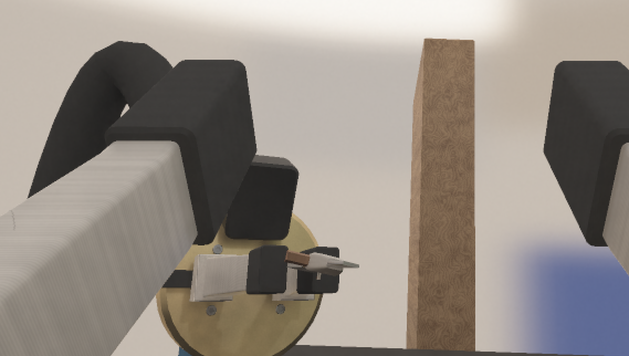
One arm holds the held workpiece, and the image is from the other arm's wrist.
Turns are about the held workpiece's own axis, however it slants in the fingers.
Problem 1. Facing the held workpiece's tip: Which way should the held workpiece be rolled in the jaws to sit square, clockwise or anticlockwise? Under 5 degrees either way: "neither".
anticlockwise
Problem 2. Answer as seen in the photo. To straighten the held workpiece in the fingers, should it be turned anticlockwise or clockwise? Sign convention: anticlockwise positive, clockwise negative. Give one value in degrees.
11
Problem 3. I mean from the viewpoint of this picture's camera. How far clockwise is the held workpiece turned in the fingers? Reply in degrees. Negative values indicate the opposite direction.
11
